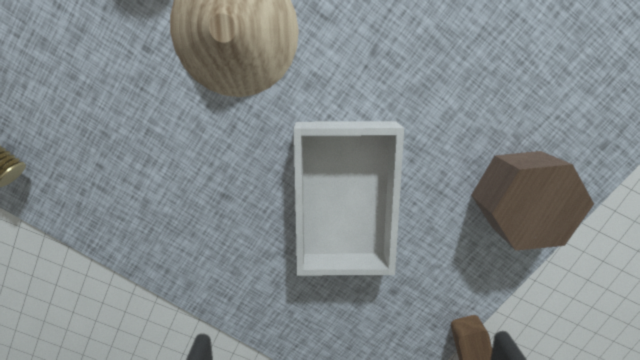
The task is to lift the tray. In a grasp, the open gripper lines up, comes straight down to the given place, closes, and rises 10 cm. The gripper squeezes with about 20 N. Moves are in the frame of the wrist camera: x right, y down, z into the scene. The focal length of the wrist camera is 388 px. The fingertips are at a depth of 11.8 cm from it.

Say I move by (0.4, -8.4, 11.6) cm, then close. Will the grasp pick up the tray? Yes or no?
Yes
